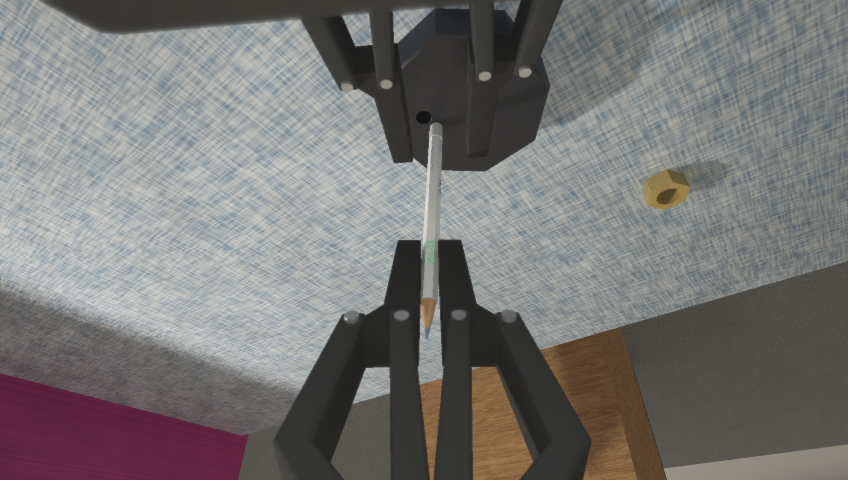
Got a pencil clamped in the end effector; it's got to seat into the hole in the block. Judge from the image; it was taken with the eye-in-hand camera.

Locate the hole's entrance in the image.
(423, 117)

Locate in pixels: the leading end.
(436, 127)

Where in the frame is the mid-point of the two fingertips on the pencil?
(429, 255)

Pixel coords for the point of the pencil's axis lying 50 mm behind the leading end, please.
(433, 181)

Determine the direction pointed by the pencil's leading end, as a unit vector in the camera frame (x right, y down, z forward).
[0.04, -0.72, 0.70]

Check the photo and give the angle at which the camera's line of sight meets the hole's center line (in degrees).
36 deg

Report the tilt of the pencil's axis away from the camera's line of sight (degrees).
32 deg

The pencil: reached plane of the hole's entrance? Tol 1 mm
Yes

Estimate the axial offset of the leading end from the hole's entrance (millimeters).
0.4 mm

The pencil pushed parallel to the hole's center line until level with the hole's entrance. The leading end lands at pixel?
(436, 126)

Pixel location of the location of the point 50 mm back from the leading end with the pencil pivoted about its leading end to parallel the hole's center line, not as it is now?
(438, 189)

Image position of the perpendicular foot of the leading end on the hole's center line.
(423, 118)

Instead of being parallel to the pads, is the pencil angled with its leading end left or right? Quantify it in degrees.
Right, 2 deg

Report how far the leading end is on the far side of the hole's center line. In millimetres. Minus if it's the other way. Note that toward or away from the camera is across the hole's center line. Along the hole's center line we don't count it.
6.3

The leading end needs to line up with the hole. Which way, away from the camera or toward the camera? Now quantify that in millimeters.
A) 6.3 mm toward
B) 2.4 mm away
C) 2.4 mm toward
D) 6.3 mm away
A

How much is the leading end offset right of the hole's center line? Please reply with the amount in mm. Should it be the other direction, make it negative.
7.0

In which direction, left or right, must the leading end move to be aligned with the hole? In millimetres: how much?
Left, 7.0 mm

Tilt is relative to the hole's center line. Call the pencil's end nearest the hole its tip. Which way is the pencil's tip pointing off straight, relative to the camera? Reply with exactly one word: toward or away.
away

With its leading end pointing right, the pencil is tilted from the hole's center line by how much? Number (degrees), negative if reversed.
2
